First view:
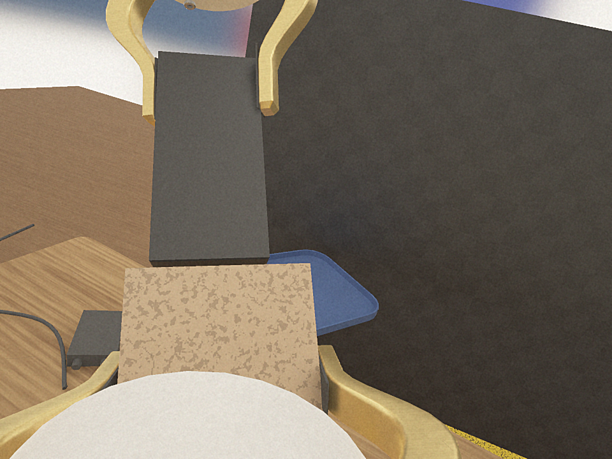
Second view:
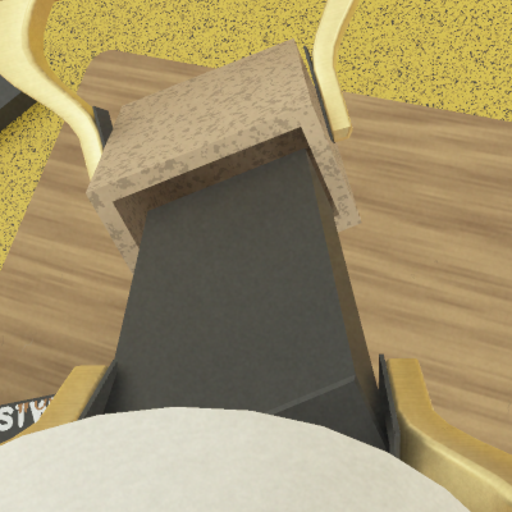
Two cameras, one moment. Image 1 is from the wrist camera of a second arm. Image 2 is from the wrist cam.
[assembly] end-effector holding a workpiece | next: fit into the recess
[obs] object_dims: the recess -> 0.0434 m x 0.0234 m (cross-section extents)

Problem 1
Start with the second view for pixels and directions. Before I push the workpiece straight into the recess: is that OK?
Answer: Yes. It's lined up and straight, so slide it straight in.

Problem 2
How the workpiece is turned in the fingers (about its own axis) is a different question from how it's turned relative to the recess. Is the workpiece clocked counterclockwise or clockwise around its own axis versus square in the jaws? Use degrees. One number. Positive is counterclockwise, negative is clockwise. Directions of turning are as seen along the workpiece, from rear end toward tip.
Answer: 22
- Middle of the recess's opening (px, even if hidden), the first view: (221, 278)
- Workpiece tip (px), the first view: (211, 266)
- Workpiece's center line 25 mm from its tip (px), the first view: (210, 195)
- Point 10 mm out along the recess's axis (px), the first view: (221, 248)
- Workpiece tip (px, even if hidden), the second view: (241, 208)
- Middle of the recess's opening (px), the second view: (229, 208)
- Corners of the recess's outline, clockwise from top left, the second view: (112, 201), (301, 126), (339, 215), (160, 287)
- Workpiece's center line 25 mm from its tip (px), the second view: (242, 266)
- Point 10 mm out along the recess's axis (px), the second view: (228, 229)
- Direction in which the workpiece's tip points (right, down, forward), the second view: [-0.19, -0.36, 0.92]
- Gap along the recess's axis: 4 mm
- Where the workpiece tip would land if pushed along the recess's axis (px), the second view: (241, 201)
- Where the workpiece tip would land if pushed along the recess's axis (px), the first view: (211, 278)

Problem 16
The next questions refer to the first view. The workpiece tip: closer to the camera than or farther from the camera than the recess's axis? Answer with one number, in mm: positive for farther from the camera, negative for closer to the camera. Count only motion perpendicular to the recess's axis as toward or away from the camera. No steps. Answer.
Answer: -1
